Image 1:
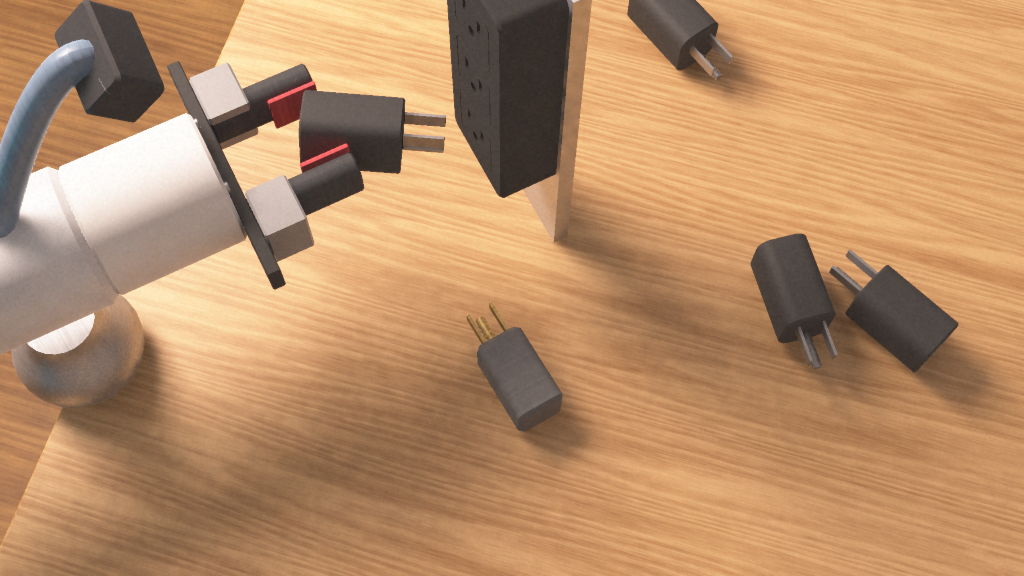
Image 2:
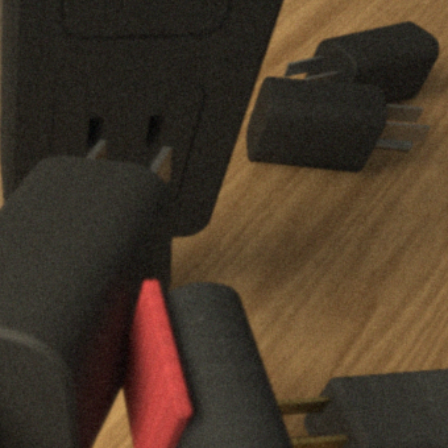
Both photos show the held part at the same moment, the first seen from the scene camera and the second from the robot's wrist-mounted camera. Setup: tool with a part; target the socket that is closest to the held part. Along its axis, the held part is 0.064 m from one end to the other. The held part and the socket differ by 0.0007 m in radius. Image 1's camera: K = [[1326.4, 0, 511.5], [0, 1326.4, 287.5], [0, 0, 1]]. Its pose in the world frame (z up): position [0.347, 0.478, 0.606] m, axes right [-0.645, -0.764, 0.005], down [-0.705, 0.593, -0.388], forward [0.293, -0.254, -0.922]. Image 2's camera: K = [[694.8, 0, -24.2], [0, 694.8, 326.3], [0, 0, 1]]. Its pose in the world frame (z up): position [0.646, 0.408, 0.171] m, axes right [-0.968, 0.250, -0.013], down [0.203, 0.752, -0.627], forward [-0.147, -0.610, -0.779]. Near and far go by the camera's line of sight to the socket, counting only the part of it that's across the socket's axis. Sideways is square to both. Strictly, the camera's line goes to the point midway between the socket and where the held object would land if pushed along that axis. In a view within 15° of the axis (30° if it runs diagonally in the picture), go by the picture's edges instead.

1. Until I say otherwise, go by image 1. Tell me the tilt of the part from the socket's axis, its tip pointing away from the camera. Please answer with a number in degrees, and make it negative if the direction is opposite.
-10
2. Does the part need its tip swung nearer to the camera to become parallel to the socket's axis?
No
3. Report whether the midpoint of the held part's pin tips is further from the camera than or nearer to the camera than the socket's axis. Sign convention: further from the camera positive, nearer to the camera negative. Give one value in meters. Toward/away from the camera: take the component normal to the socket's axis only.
-0.004
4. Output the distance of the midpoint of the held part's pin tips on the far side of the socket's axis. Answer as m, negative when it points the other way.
-0.004
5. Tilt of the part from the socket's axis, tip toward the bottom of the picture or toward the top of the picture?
Down
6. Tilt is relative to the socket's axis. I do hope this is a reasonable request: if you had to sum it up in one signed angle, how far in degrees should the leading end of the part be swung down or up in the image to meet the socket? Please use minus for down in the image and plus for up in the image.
+28°
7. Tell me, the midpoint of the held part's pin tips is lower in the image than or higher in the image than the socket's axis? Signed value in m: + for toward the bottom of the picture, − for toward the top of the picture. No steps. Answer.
-0.002
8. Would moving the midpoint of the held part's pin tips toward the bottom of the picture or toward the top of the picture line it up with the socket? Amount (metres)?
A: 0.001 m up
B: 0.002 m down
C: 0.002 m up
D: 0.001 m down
B
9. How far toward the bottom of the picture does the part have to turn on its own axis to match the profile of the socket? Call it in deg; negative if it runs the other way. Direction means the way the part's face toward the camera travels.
11
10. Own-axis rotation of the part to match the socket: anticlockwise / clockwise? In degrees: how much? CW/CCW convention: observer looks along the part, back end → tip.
Clockwise, 11°
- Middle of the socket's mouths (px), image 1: (475, 131)
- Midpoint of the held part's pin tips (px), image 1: (444, 139)
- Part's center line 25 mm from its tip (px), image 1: (389, 135)
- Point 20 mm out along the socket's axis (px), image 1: (436, 148)
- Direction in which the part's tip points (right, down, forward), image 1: [1.00, 0.07, 0.07]
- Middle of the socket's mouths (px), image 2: (120, 151)
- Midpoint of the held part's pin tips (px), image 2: (135, 180)
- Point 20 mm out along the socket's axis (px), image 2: (136, 213)
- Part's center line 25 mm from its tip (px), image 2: (89, 252)
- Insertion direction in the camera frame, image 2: [-0.03, -0.78, 0.63]
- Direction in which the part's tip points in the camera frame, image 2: [0.47, -0.64, 0.61]
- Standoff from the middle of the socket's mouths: 0.016 m
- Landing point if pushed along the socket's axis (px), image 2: (123, 133)
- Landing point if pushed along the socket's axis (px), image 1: (475, 125)
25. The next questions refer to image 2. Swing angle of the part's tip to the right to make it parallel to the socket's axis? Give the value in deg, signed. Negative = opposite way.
-26
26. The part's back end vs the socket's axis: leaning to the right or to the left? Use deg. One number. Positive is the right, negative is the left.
-26
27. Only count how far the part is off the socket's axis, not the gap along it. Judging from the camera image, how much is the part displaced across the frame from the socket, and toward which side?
1 mm toward the right
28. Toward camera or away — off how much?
4 mm toward the camera.
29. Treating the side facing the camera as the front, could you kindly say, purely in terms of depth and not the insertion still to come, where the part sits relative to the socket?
In front of it
